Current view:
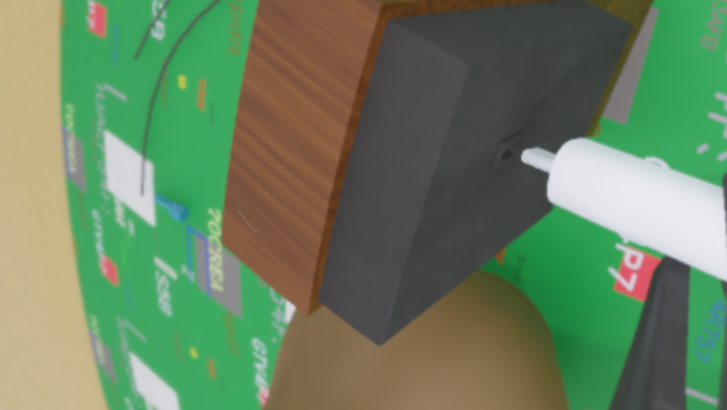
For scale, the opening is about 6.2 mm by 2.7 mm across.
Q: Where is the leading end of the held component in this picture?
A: (530, 154)
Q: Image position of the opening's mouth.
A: (510, 152)
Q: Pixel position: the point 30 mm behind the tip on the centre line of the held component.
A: (668, 210)
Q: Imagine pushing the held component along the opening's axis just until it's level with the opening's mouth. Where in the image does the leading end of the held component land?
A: (518, 147)
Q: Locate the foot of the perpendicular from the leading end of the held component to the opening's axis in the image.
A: (522, 159)
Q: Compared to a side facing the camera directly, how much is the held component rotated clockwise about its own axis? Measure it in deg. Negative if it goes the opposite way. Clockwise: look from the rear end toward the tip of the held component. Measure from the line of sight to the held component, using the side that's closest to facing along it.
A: -19
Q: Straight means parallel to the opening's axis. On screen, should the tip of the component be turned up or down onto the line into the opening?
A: up
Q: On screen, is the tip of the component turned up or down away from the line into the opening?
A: down
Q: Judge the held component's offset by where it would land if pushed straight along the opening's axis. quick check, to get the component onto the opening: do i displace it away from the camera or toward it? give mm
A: toward the camera, 2.8 mm
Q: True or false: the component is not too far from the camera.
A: False
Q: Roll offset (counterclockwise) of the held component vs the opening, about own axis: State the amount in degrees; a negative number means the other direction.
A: -4
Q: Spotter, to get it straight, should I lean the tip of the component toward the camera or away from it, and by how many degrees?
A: Toward the camera, 14°
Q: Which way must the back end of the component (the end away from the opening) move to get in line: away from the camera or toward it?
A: Away from the camera
